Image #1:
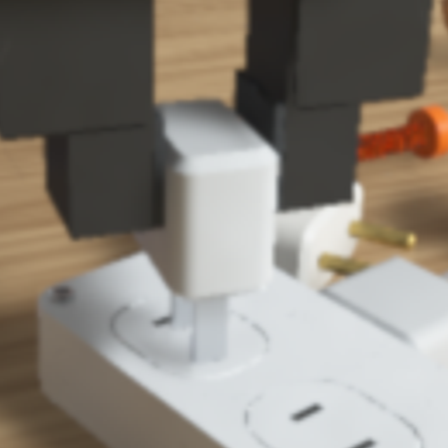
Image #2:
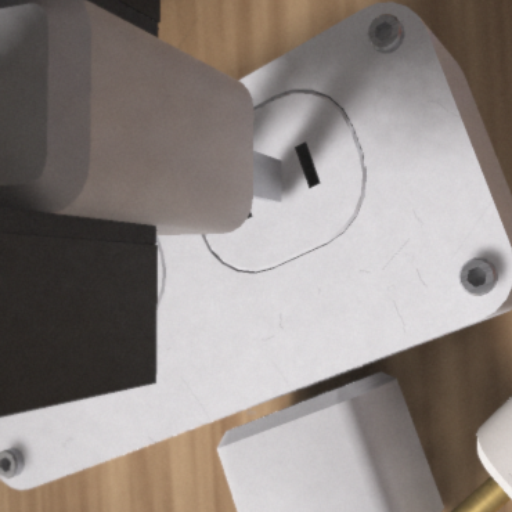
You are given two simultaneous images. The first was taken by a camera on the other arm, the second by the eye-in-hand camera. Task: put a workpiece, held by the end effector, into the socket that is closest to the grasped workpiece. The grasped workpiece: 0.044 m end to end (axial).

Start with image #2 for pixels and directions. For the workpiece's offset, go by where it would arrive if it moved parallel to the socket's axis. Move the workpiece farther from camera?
No
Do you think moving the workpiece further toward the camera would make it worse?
No
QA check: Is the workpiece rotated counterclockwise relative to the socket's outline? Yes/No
No
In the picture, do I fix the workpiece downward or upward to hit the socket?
Fix it upward in the picture.
